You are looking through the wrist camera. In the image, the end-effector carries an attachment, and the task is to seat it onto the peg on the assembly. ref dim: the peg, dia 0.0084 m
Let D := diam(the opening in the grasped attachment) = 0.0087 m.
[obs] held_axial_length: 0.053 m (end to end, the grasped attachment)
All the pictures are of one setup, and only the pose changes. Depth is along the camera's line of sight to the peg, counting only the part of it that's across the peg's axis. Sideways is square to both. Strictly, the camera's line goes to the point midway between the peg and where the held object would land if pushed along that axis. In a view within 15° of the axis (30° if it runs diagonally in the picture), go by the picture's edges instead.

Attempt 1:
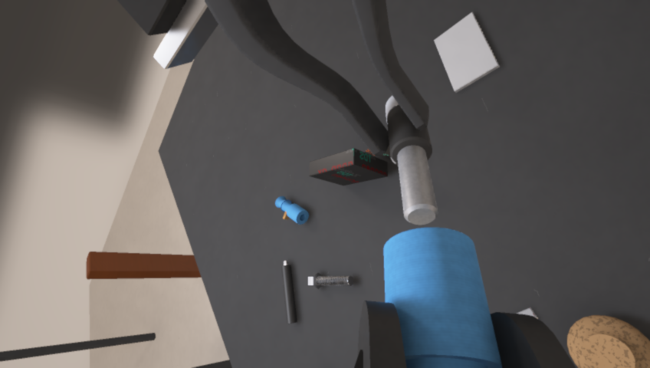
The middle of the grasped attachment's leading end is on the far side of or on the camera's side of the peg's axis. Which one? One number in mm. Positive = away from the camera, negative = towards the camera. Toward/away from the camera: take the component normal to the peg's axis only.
-3.7
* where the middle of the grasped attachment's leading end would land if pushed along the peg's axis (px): (420, 207)
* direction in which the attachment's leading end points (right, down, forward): [0.09, -0.79, 0.61]
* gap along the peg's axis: 11.5 mm

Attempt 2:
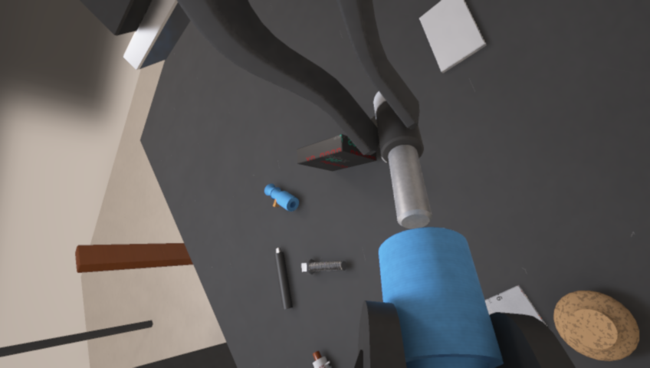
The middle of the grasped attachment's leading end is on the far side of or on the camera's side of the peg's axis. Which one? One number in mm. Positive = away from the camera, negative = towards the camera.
-3.4
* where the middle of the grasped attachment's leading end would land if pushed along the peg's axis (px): (415, 214)
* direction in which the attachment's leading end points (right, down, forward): [0.02, -0.77, 0.64]
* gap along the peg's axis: 9.2 mm

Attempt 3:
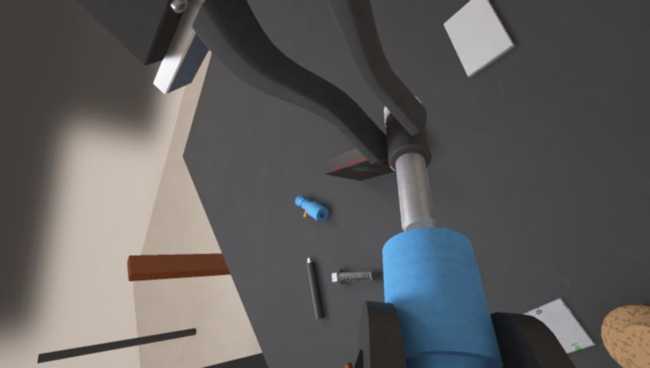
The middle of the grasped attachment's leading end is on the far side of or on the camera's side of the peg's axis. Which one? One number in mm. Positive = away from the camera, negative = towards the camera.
-4.1
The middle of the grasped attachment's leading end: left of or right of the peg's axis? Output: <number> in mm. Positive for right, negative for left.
+0.7
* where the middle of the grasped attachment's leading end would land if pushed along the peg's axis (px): (421, 219)
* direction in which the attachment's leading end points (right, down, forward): [0.08, -0.75, 0.66]
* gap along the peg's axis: 8.2 mm

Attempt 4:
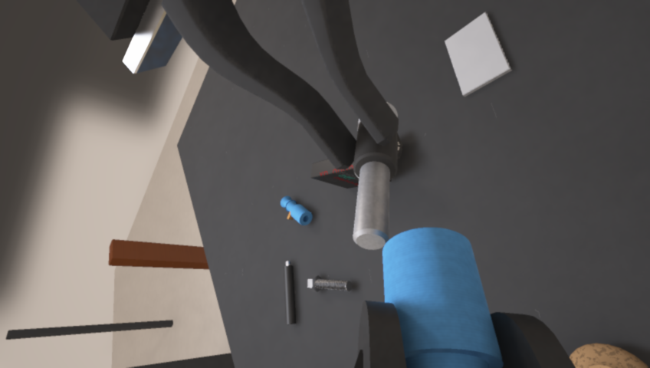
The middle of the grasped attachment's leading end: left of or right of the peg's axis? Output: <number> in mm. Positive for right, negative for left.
+12.2
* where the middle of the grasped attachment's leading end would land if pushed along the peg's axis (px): (425, 244)
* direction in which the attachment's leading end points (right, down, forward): [0.08, -0.73, 0.68]
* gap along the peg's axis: 1.6 mm

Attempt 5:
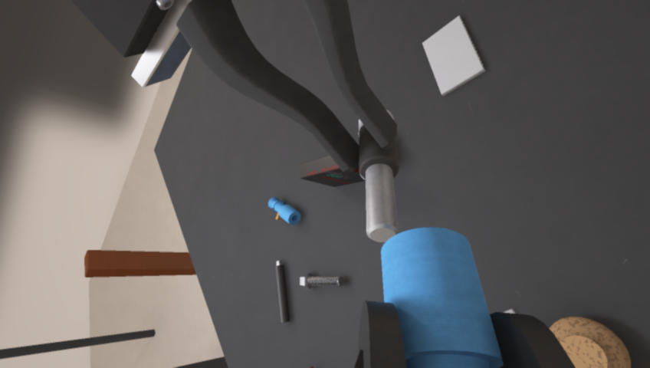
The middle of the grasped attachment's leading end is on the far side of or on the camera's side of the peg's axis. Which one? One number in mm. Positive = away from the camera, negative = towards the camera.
-7.4
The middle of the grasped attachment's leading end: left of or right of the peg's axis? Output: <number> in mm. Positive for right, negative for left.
+9.4
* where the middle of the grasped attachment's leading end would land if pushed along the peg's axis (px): (418, 215)
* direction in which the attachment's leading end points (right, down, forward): [0.06, -0.75, 0.66]
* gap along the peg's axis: 9.5 mm

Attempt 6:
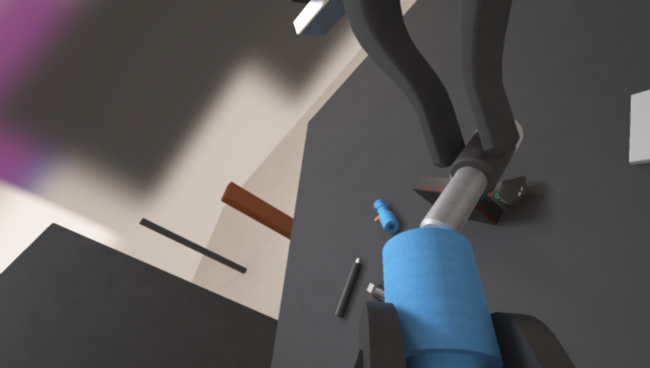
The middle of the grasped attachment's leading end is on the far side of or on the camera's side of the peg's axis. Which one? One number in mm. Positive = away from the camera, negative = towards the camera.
0.0
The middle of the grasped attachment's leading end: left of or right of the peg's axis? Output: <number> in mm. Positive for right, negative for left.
0.0
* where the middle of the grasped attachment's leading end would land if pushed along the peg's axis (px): (435, 235)
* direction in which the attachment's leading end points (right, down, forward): [0.08, -0.73, 0.68]
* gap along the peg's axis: 5.4 mm

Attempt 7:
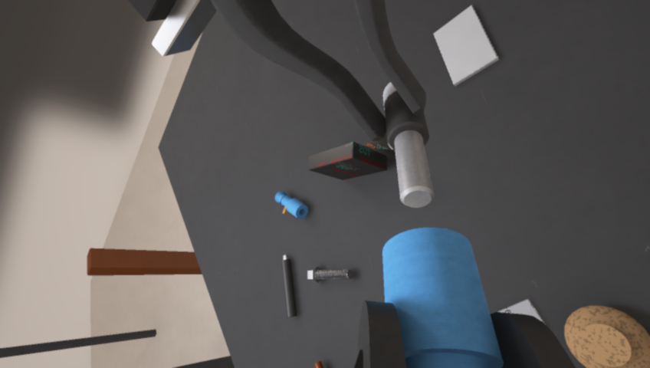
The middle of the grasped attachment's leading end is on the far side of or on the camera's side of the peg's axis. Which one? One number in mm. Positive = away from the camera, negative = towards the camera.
0.0
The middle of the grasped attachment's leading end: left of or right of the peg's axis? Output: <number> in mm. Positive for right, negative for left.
0.0
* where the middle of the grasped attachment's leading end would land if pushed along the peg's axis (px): (417, 199)
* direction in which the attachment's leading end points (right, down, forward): [0.08, -0.73, 0.68]
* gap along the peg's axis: 15.0 mm

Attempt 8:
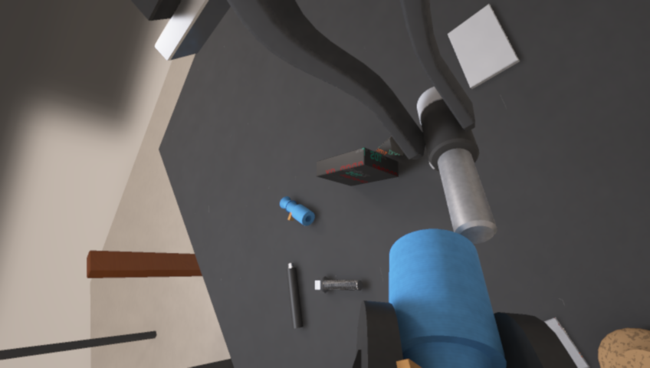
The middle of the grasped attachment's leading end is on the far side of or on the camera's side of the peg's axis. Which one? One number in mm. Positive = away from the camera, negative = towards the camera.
+3.7
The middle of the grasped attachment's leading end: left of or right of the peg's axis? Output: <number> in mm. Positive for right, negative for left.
-10.0
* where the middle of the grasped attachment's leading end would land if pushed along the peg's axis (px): (430, 250)
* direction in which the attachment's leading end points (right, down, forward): [0.16, -0.63, 0.76]
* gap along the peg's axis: 1.6 mm
